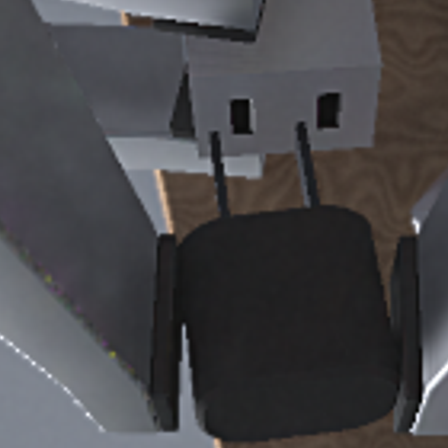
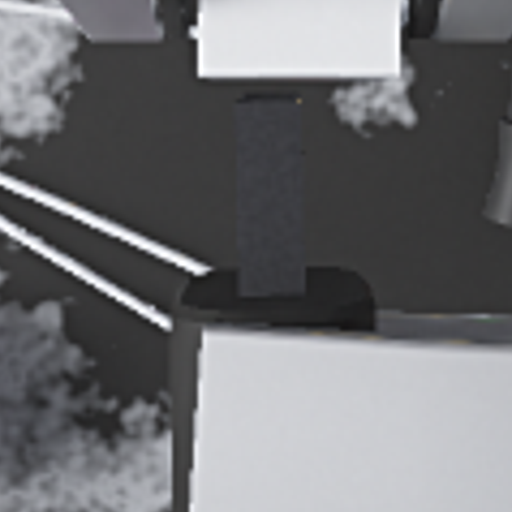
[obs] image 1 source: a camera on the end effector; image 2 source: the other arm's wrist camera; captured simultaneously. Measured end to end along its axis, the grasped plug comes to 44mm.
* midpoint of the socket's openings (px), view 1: (285, 114)
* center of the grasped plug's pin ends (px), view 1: (257, 138)
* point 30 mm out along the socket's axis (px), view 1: (304, 293)
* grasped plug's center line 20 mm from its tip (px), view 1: (275, 252)
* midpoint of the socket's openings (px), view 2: (299, 77)
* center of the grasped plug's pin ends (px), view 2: (269, 94)
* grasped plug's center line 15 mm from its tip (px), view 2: (272, 247)
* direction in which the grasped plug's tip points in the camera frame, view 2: [-0.02, -1.00, 0.09]
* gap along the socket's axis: 1.8 mm
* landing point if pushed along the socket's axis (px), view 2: (269, 76)
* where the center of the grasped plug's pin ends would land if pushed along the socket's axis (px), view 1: (256, 129)

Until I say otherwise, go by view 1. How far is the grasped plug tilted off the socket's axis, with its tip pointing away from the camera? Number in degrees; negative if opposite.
1

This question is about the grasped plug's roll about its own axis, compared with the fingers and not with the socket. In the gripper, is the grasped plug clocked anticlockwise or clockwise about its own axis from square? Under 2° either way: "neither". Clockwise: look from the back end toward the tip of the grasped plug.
neither

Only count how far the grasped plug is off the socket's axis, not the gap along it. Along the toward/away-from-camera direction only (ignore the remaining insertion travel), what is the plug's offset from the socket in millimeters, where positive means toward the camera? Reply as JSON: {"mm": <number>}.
{"mm": -2.8}

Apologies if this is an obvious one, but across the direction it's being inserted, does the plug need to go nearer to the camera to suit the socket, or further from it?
nearer

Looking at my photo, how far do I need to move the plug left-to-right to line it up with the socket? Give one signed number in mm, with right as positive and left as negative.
+4.5 mm

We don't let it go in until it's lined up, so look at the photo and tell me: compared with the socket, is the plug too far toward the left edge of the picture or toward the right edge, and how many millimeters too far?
Toward the left edge, 4.5 mm

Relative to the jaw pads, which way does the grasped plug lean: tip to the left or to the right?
left

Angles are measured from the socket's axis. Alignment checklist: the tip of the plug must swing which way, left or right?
right

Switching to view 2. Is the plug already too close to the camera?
Yes

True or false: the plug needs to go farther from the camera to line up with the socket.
True
